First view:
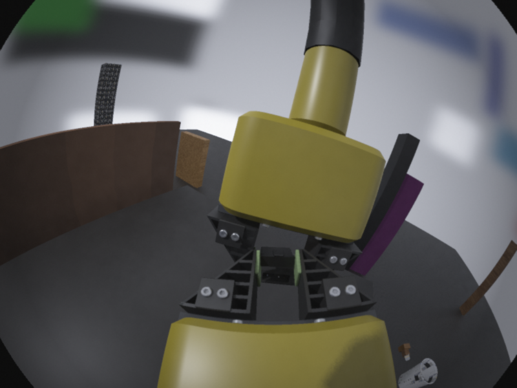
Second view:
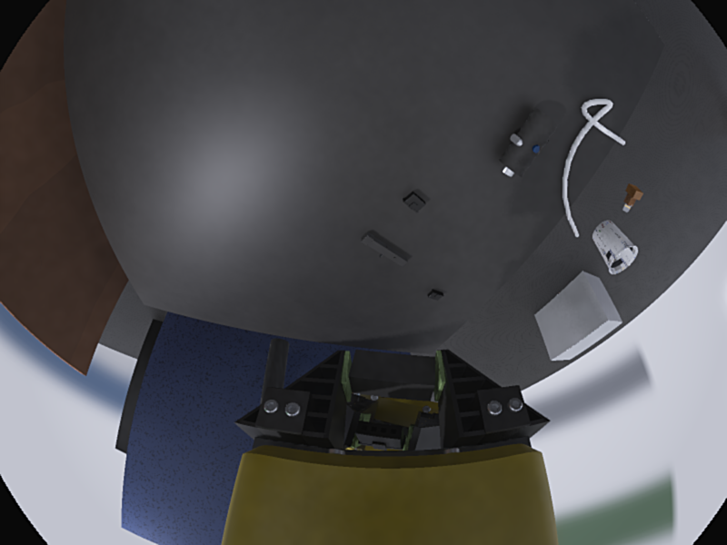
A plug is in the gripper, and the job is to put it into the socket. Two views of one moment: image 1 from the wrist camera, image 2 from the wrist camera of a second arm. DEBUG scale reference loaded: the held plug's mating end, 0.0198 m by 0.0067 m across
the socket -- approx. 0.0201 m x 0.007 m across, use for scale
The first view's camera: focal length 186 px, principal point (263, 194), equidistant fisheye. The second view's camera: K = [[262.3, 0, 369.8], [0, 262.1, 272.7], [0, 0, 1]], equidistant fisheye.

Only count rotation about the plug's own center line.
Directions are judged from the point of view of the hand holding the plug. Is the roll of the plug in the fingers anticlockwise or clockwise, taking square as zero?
Clockwise
